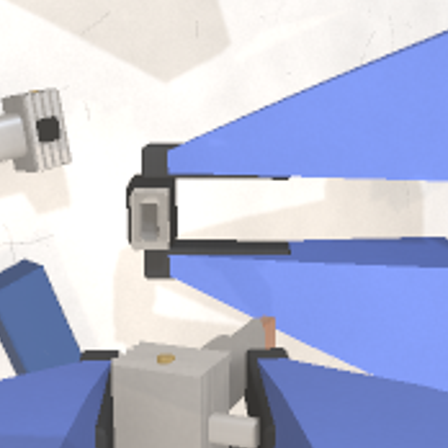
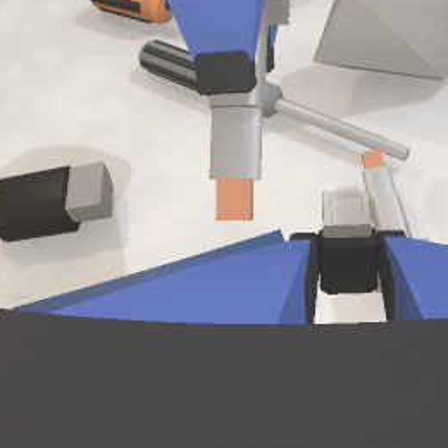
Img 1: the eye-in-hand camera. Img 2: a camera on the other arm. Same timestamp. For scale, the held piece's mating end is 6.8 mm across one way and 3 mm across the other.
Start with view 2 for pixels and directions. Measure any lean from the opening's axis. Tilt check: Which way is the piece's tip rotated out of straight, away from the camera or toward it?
The tip is rotated 23° toward the camera.
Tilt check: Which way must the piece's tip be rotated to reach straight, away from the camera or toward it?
The tip must be rotated 23° away from the camera.
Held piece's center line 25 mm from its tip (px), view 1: (222, 372)
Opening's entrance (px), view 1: (149, 222)
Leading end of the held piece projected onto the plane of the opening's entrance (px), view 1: (266, 326)
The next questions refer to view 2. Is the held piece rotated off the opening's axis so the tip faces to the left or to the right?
Left
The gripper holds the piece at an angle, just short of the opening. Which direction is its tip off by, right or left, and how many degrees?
Left, 4 degrees
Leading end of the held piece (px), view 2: (234, 220)
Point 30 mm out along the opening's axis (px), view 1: (141, 255)
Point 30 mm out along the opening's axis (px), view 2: (342, 63)
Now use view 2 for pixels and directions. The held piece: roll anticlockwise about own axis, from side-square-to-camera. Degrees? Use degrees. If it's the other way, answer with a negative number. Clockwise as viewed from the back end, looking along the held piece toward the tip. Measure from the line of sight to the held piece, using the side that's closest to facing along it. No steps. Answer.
-12
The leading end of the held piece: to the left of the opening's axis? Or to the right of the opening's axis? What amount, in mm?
23.2 mm left
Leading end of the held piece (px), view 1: (268, 332)
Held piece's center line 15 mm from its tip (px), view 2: (236, 140)
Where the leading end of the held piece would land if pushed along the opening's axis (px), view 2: (236, 241)
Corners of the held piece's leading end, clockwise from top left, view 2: (215, 220), (218, 220), (253, 220), (250, 220)
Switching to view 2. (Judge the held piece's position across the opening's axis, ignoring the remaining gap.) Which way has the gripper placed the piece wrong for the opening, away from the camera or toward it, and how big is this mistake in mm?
Toward the camera, 20.1 mm.
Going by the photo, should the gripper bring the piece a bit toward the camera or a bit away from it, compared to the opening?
A bit away from the camera, 20.1 mm.
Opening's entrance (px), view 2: (346, 195)
